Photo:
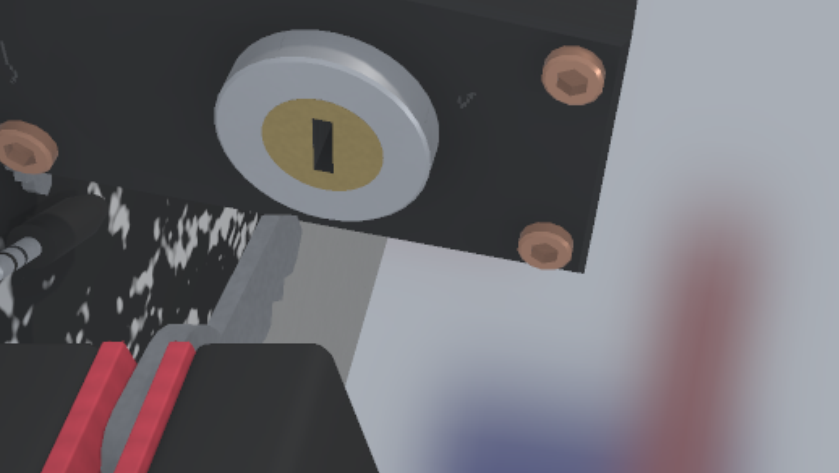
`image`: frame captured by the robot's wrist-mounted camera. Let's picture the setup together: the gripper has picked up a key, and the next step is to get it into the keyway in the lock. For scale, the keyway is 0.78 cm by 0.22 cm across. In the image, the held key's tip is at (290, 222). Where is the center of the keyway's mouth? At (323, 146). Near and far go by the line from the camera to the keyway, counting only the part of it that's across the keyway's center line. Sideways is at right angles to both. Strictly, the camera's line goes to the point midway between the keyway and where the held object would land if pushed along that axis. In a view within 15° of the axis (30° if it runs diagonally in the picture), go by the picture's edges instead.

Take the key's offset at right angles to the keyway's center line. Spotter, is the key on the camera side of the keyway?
No
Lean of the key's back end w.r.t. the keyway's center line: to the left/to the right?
left
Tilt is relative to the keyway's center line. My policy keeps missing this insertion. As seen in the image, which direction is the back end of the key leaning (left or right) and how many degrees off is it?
Left, 2 degrees
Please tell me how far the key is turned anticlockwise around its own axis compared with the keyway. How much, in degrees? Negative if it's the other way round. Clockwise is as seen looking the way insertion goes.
14
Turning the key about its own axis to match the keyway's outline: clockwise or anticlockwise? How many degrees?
14° clockwise
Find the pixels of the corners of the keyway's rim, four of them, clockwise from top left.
(312, 117), (332, 122), (333, 173), (313, 169)
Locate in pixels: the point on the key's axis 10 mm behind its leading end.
(259, 288)
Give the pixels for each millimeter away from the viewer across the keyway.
6.3
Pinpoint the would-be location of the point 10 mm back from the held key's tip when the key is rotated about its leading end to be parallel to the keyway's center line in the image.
(263, 289)
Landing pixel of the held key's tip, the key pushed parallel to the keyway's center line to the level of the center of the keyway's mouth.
(319, 152)
